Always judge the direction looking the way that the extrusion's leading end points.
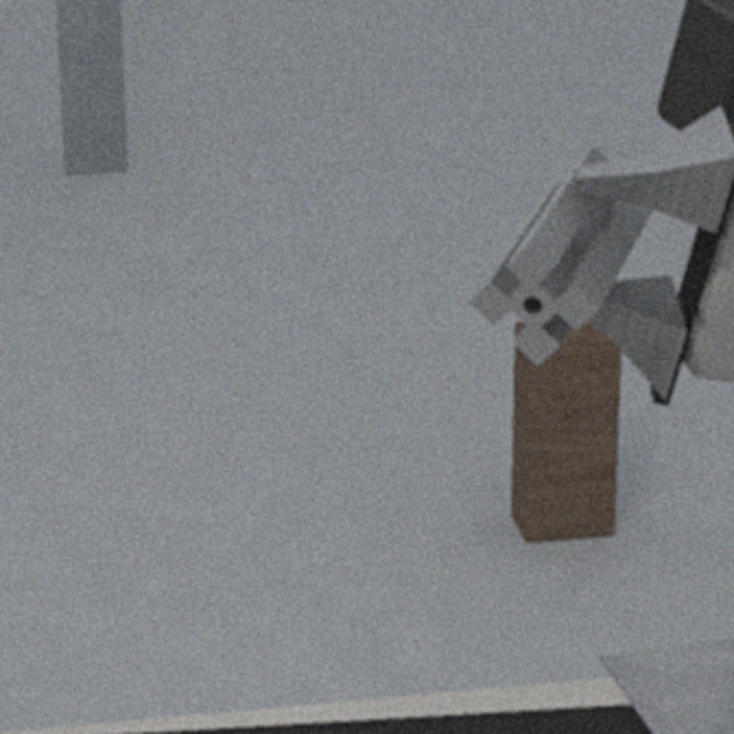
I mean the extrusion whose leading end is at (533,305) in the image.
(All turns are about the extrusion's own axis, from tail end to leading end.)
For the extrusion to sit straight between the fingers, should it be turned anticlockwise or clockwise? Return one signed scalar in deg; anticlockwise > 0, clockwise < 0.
-27
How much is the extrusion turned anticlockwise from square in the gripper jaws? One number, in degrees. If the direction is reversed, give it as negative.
27
